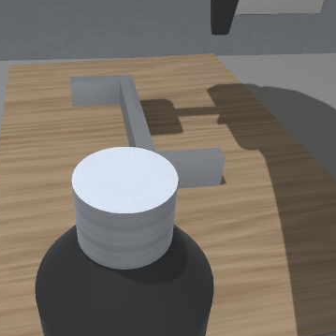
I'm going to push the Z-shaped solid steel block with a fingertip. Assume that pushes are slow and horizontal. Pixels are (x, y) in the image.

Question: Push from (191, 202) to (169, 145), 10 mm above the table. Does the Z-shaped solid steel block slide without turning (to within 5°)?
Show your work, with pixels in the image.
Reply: In the image, it goes mostly up.
The center of mass is at (134, 123).
The push's line passes right of the center of mass.
Pushing up, right of the center of mass, turns it counterclockwise.
Answer: No
